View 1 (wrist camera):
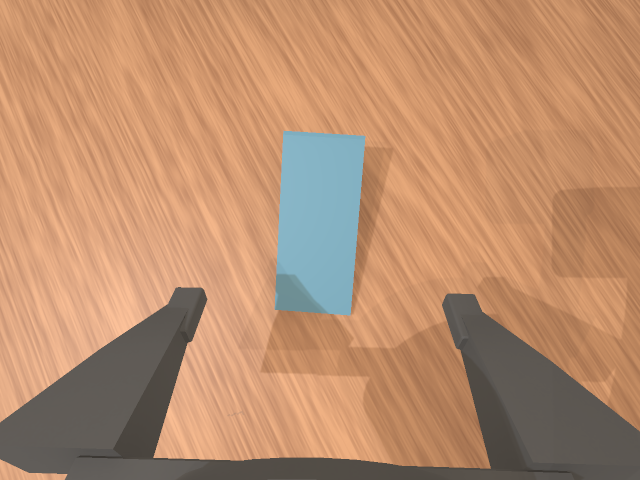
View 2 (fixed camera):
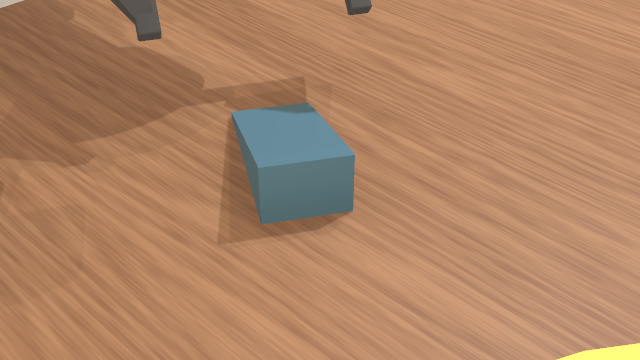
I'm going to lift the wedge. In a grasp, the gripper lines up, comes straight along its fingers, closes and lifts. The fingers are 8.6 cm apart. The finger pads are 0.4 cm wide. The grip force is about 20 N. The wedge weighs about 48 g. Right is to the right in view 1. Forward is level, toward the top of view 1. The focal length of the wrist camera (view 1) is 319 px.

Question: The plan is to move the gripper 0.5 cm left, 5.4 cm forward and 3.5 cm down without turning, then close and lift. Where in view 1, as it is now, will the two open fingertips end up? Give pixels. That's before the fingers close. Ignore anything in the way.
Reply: (227, 184) and (400, 187)

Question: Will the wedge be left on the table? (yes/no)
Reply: no

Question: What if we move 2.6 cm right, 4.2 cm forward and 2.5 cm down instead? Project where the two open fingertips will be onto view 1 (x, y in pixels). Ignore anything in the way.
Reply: (287, 201) and (475, 205)

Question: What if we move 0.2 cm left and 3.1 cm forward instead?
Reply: (206, 211) and (434, 216)

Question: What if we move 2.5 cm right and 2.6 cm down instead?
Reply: (283, 293) and (478, 297)

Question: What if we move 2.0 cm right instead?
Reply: (260, 293) and (499, 299)
